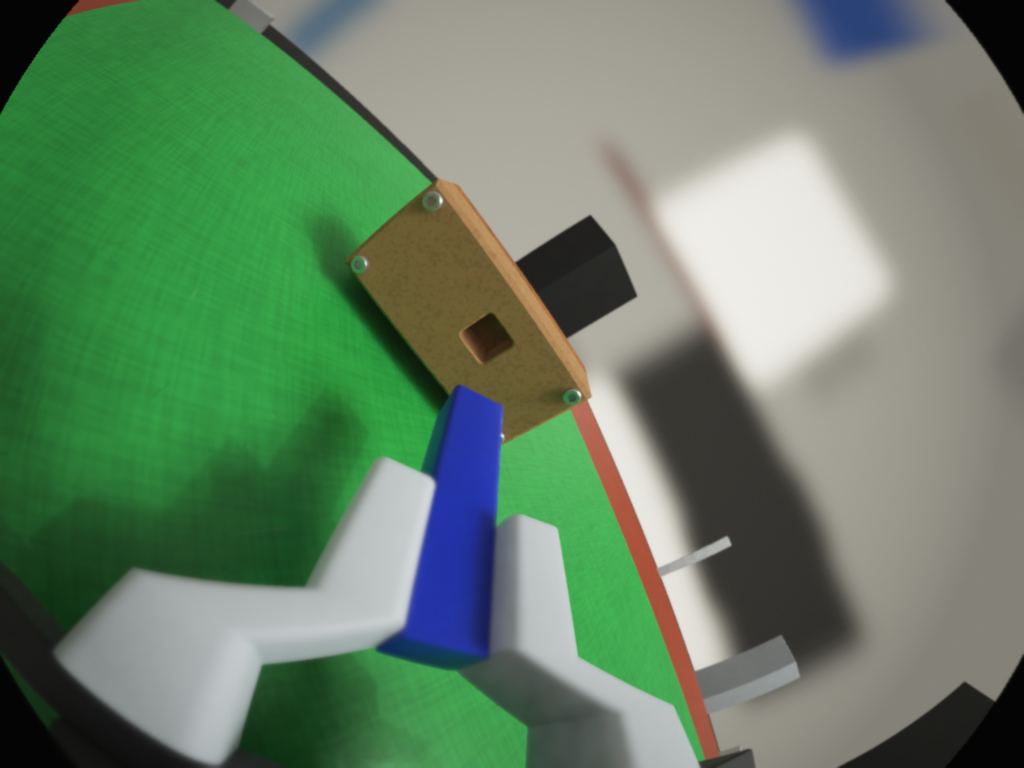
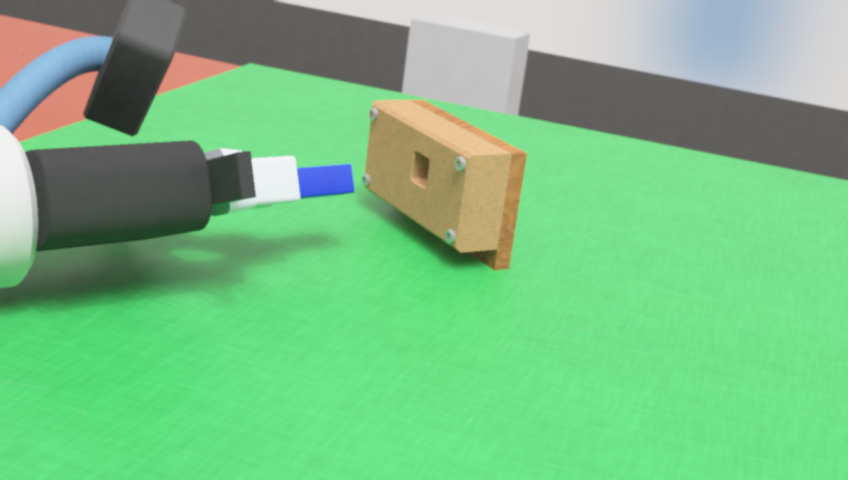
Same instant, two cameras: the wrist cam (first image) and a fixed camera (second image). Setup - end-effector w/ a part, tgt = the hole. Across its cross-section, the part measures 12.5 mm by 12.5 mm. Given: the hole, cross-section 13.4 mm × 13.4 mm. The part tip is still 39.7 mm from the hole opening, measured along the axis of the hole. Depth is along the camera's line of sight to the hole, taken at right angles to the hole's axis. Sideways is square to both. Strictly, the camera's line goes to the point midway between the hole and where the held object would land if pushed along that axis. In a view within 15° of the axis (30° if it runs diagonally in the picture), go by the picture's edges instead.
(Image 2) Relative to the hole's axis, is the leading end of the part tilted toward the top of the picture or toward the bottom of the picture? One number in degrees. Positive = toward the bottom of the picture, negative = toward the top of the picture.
-2
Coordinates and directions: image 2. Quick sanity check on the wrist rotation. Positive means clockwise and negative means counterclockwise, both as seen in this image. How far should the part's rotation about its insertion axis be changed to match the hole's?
24°
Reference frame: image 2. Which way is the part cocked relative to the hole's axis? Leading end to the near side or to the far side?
Far side
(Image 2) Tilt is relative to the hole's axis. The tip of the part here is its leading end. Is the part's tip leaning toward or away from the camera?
It's leaning away from the camera.
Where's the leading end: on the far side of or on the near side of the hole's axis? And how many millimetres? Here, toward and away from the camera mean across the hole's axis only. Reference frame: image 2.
Near side, 4.0 mm
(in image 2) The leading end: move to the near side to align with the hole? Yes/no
No
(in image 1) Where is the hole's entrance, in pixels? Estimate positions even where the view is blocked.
(486, 339)
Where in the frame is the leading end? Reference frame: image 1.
(469, 413)
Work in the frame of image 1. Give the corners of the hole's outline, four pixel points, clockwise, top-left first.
(458, 334), (491, 312), (514, 344), (482, 365)
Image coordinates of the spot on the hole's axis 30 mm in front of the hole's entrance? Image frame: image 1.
(469, 377)
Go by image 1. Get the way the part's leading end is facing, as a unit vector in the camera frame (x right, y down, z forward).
[0.02, -0.52, 0.85]
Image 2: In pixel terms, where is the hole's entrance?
(419, 169)
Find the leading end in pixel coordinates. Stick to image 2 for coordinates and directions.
(345, 179)
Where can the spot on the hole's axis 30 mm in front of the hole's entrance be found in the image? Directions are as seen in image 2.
(360, 172)
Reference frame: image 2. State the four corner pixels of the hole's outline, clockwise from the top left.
(414, 151), (429, 159), (425, 188), (410, 179)
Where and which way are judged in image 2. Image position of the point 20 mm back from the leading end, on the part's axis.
(305, 183)
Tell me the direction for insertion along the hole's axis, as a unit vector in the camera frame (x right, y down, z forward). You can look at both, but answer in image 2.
[0.86, -0.06, 0.51]
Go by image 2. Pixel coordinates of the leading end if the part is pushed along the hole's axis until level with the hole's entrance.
(424, 176)
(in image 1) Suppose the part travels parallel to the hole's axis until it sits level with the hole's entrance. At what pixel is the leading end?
(491, 352)
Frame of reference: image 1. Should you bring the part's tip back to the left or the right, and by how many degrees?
The right, 5°
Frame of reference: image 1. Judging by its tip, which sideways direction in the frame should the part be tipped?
Right
